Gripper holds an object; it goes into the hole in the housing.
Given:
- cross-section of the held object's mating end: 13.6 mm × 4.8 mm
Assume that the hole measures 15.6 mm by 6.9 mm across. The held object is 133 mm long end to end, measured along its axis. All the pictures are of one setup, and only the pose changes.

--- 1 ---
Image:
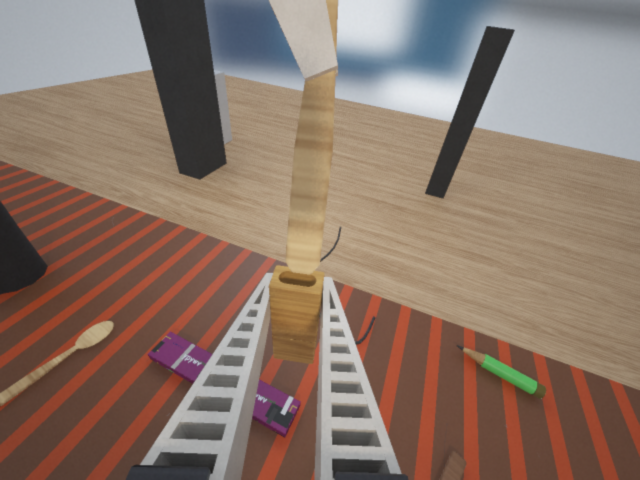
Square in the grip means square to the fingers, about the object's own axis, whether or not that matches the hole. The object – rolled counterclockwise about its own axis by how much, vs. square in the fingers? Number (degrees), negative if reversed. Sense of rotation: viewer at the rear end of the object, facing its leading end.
-1
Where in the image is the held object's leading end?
[301, 271]
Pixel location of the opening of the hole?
[297, 278]
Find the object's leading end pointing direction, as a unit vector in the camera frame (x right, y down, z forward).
[-0.12, 0.96, 0.26]

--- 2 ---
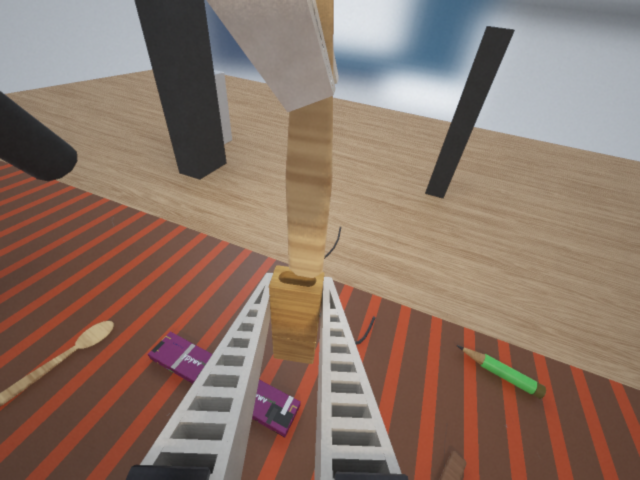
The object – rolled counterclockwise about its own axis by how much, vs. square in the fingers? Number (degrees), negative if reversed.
-2
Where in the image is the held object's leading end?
[305, 274]
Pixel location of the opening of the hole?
[297, 278]
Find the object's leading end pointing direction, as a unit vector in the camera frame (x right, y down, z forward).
[-0.08, 0.69, 0.72]

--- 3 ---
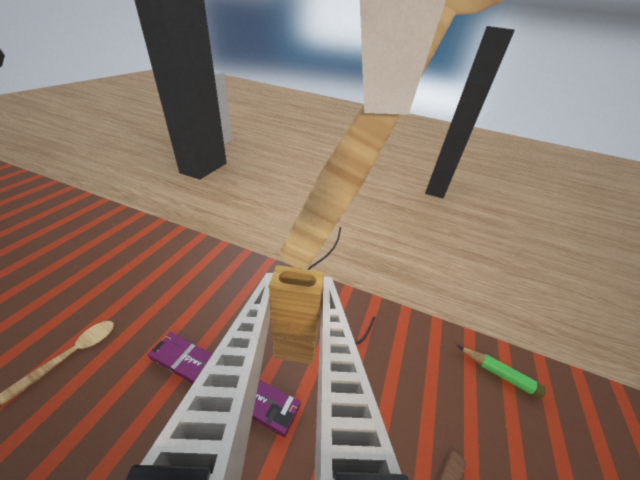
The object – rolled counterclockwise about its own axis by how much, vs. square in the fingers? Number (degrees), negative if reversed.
0
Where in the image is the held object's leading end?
[291, 262]
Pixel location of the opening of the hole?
[297, 278]
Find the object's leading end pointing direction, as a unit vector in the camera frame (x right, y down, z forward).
[-0.43, 0.65, 0.62]

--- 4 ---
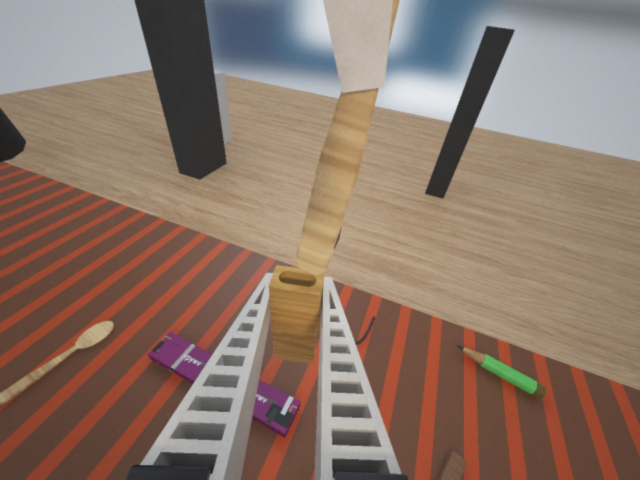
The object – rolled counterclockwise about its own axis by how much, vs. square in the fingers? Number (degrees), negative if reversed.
-11
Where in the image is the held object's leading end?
[309, 270]
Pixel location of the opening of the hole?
[297, 278]
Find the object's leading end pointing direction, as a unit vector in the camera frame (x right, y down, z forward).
[-0.24, 0.80, 0.55]

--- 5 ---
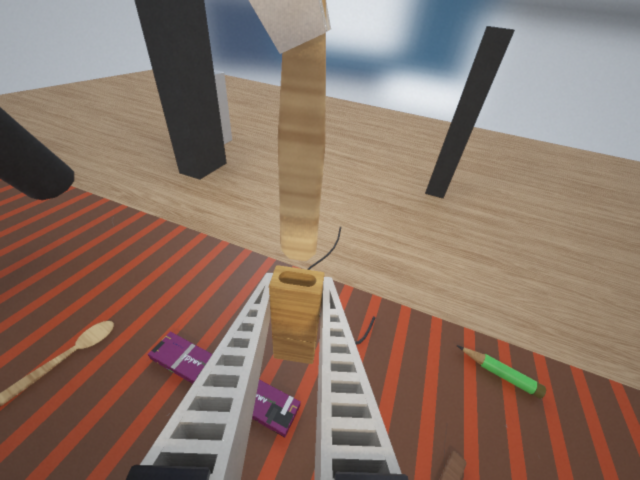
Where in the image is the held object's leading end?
[298, 257]
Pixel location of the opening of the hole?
[297, 278]
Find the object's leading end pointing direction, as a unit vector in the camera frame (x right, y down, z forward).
[-0.09, 0.77, 0.64]

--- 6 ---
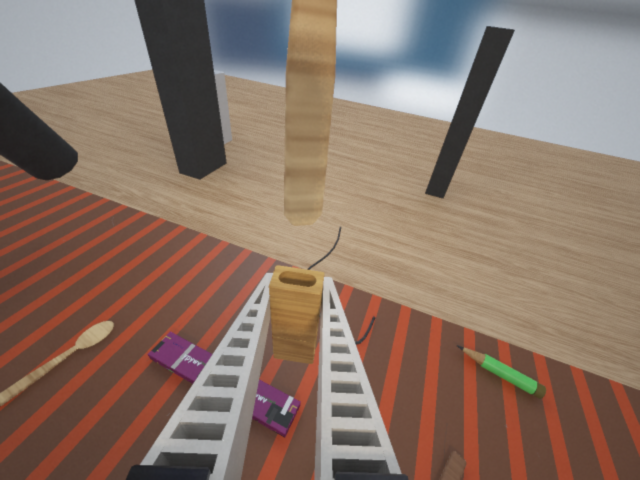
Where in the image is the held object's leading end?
[302, 223]
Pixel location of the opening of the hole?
[297, 278]
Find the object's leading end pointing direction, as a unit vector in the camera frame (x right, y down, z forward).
[-0.09, 0.85, 0.53]

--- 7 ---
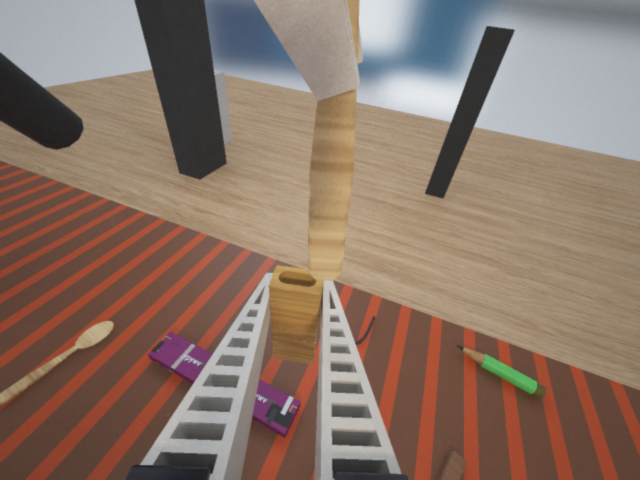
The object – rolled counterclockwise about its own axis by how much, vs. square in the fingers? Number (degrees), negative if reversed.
6
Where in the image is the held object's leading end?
[323, 277]
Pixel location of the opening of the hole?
[297, 278]
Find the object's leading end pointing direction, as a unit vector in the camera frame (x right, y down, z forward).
[-0.06, 0.81, 0.58]

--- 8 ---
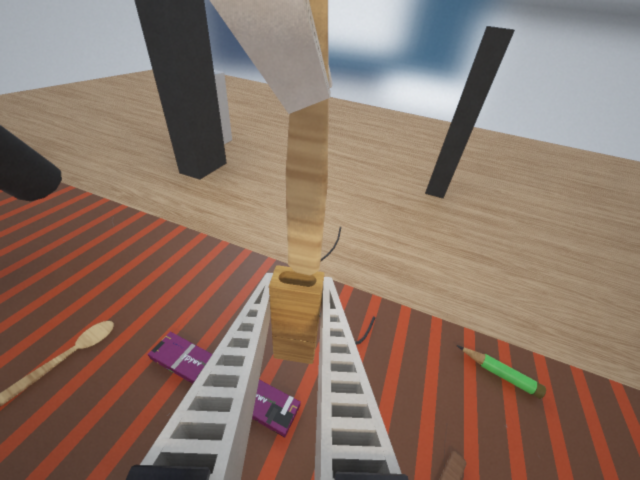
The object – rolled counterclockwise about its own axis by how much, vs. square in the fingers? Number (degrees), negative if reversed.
-8
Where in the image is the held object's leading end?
[303, 271]
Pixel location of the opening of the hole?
[297, 278]
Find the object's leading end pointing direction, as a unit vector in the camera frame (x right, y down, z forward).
[-0.08, 0.73, 0.68]
